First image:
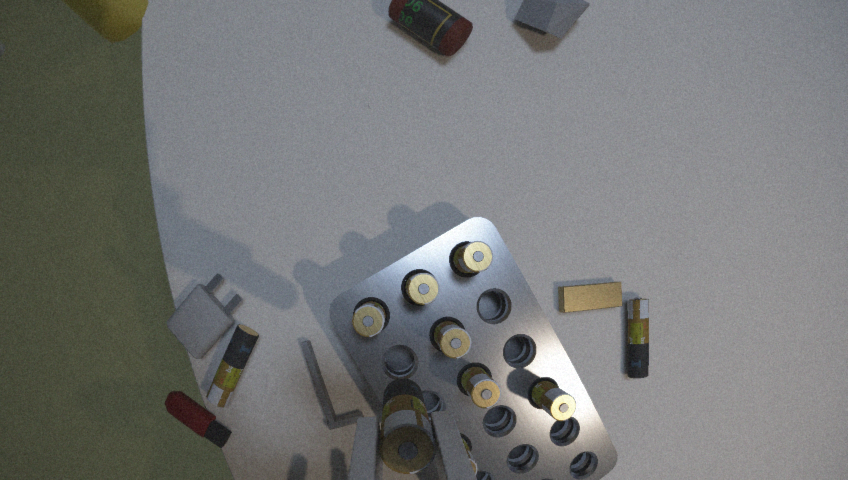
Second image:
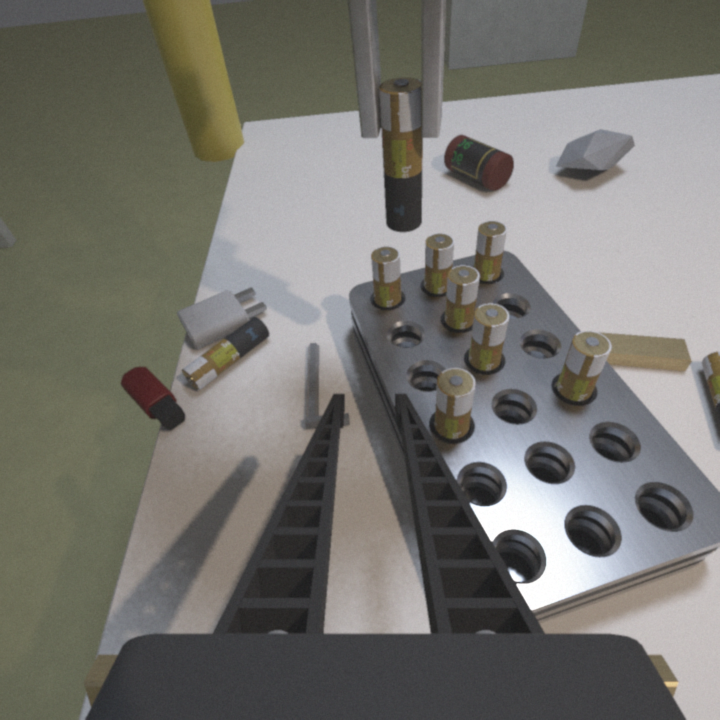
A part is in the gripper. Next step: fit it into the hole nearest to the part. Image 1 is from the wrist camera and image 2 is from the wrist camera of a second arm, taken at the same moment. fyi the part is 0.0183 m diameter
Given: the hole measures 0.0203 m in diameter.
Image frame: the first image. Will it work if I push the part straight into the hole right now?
Yes. It's lined up and straight, so slide it straight in.
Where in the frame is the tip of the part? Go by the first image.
(402, 396)
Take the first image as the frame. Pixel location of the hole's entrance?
(399, 362)
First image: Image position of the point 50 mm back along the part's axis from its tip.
(406, 433)
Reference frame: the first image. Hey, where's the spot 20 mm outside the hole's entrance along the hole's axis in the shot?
(400, 369)
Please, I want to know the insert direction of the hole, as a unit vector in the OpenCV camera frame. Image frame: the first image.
[-0.07, 0.09, 0.99]
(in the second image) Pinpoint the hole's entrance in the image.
(405, 334)
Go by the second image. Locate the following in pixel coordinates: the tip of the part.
(403, 222)
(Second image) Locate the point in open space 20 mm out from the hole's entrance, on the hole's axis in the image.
(405, 310)
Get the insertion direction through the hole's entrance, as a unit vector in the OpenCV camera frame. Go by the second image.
[0.08, 0.66, 0.75]
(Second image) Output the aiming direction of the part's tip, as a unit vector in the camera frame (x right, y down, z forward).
[0.08, 0.67, 0.74]
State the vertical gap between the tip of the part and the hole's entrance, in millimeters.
81.1 mm
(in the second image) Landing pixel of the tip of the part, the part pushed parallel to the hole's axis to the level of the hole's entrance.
(405, 334)
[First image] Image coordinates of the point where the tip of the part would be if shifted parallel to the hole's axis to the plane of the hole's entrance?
(400, 362)
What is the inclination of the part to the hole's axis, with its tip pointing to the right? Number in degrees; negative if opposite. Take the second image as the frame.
0
